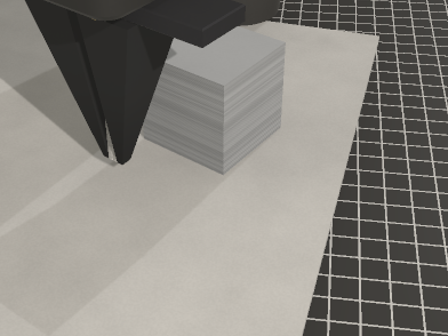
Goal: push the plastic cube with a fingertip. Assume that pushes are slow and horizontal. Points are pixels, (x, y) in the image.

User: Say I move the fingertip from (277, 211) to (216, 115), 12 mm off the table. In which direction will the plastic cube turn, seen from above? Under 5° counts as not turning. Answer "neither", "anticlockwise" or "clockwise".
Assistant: clockwise
